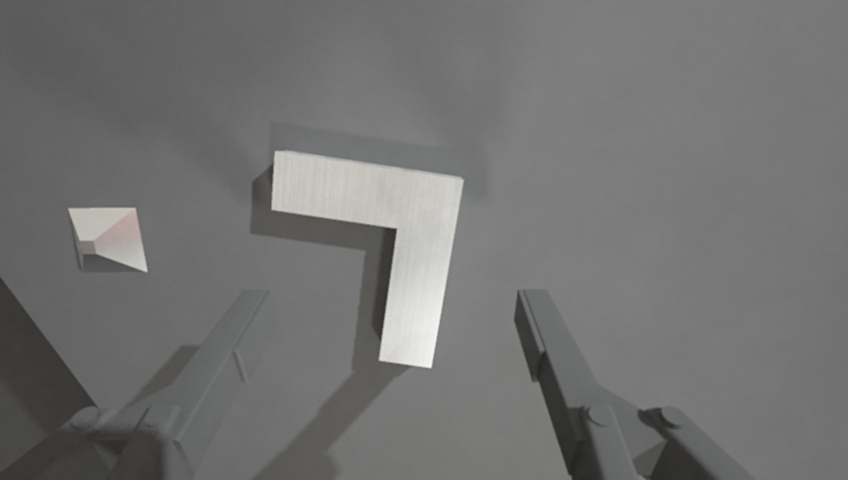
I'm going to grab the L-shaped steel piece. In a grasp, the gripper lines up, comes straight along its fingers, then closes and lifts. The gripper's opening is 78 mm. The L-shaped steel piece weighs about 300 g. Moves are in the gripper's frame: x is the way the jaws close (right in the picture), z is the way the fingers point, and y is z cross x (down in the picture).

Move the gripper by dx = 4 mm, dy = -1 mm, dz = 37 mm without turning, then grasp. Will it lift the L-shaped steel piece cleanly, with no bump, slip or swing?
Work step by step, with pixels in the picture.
Open fingertips: (316, 245) and (507, 244)
Their height above the table: 8 mm
Way in: clear.
The fingers overlap it by 7 mm from their tips.
Width at the pads: 24 mm
Once gripped, the pads press on it about 5° from head-on.
Weight: about 300 g
Center of mass: (390, 240)
The pads can hold that.
Answer: Yes.

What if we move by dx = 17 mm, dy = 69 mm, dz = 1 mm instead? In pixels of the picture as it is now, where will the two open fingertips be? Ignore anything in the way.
(350, 436) and (539, 436)

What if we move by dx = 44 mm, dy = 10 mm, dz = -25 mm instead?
(407, 388) and (685, 388)

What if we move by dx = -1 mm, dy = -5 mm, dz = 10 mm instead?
(282, 274) and (509, 273)

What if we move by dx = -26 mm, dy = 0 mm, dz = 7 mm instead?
(207, 291) and (434, 291)

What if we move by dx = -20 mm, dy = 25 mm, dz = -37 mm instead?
(176, 461) and (459, 461)

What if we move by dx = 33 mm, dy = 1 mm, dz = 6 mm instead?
(378, 296) and (606, 295)

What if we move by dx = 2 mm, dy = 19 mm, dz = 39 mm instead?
(318, 283) and (496, 283)

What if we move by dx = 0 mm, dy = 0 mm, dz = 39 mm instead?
(307, 245) and (496, 245)
